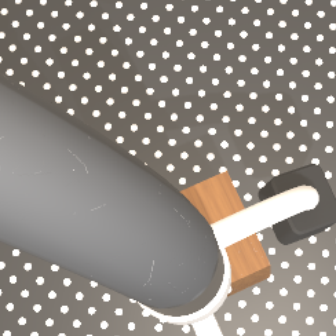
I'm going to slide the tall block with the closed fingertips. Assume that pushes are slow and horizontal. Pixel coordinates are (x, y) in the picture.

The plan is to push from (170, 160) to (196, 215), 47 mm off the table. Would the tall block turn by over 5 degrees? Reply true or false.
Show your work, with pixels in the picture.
In the picture, it goes mostly down.
The center of mass is at (226, 237).
The push's line passes left of the center of mass.
Pushing down, left of the center of mass, turns it counterclockwise.
Answer: true
